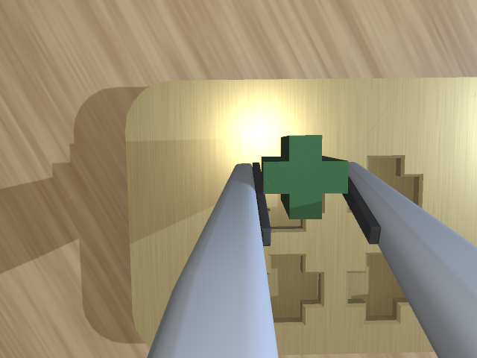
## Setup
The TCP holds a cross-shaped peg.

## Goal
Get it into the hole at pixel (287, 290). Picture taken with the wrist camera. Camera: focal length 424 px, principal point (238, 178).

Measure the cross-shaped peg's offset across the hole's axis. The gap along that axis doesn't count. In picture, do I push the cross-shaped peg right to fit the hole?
No
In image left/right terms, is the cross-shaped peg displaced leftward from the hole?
No
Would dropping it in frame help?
Yes
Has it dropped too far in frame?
No
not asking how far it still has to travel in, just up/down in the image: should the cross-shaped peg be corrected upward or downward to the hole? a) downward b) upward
a
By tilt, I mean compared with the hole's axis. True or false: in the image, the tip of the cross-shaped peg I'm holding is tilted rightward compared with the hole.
True
